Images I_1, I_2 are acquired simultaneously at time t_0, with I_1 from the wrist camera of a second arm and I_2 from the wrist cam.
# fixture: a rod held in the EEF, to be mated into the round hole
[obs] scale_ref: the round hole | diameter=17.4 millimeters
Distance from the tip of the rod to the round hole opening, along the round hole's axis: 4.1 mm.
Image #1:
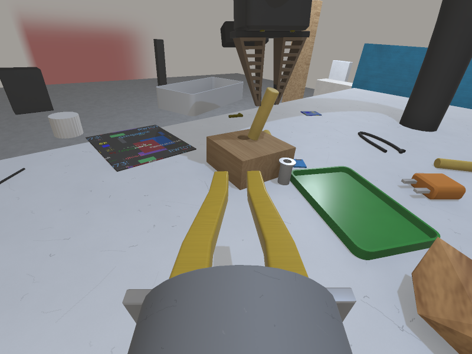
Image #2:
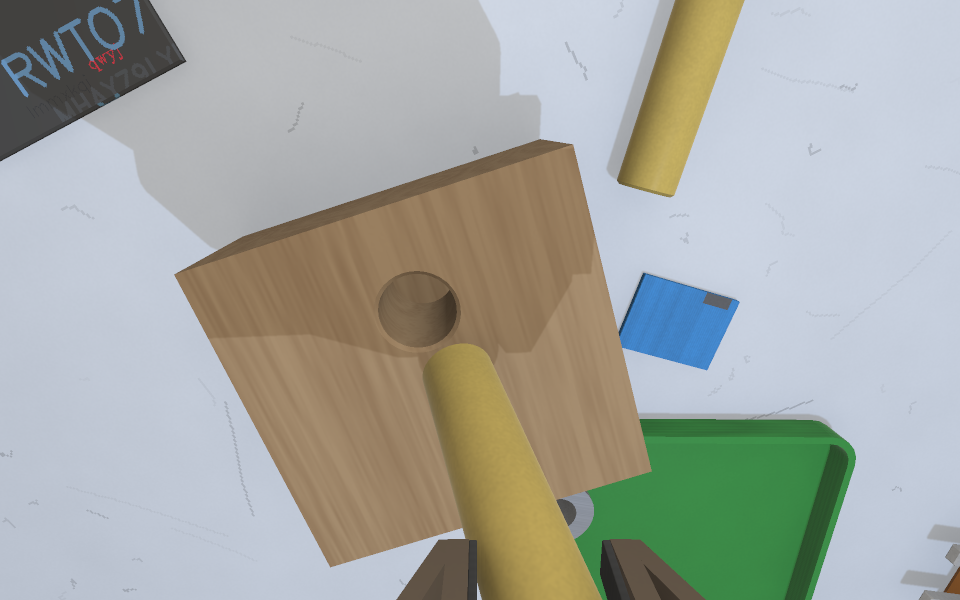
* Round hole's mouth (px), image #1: (243, 137)
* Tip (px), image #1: (252, 137)
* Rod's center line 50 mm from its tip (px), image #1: (267, 103)
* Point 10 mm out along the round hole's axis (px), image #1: (244, 130)
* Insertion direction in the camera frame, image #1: [-0.06, 0.86, 0.51]
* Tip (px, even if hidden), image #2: (456, 370)
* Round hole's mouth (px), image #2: (417, 312)
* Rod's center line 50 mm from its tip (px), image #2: (535, 586)
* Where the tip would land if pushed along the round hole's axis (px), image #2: (456, 362)
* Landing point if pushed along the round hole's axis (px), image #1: (252, 140)
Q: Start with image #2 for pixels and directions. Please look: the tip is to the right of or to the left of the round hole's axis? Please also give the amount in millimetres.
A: Right, 9.1 mm
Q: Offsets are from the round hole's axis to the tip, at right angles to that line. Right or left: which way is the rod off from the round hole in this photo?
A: It's off to the right.
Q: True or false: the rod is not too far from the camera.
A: False
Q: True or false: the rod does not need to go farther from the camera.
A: True
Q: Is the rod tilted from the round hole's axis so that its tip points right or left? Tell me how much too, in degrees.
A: Left, 12 degrees
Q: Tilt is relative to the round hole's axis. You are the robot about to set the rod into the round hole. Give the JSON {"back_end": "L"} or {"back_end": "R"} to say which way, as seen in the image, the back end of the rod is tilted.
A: {"back_end": "R"}
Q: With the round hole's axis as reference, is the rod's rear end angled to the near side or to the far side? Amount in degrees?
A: Far side, 12 degrees
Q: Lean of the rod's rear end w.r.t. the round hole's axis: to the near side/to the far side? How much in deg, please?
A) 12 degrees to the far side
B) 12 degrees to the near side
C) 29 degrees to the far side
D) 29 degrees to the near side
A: A
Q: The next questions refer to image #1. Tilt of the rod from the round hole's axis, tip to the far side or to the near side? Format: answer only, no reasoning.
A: Far side
